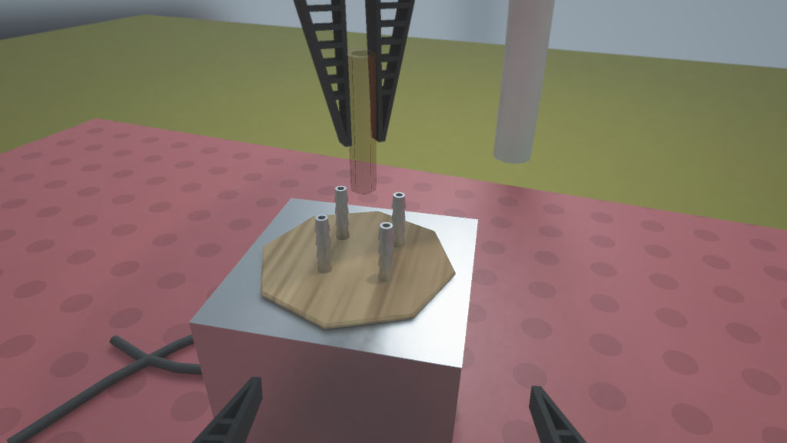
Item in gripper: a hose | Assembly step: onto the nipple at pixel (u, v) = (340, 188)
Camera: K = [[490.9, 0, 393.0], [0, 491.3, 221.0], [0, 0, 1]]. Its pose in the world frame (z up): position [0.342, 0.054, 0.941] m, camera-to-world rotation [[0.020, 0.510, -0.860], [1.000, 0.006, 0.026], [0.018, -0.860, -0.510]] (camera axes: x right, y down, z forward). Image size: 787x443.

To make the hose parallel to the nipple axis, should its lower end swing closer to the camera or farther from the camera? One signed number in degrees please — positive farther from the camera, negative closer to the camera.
-5
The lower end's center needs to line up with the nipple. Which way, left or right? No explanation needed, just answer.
Left
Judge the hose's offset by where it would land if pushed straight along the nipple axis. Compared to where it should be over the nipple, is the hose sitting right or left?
right
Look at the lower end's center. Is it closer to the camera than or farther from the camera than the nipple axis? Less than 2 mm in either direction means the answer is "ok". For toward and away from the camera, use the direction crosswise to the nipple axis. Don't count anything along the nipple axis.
Closer
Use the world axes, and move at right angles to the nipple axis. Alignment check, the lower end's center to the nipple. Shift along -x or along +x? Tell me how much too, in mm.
2.4 mm -x
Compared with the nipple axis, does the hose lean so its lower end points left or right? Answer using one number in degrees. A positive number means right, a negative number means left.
0
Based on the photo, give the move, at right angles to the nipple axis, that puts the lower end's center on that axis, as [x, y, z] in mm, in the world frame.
[-2.4, -8.7, 0.0]
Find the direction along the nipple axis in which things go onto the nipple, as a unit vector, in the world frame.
[0.00, 0.00, -1.00]
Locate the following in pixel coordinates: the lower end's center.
(363, 188)
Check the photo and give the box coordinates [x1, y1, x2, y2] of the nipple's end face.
[335, 185, 346, 190]
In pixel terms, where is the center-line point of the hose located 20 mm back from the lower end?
(362, 139)
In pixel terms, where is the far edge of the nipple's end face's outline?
(340, 185)
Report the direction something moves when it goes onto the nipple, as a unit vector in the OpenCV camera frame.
[-0.02, 0.86, 0.51]
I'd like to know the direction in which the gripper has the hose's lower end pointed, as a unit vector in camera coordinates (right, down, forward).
[-0.02, 0.82, 0.58]
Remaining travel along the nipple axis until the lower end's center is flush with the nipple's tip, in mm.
1.4 mm
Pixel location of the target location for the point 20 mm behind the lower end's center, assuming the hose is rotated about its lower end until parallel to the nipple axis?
(362, 137)
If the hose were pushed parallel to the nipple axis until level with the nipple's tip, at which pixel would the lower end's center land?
(363, 191)
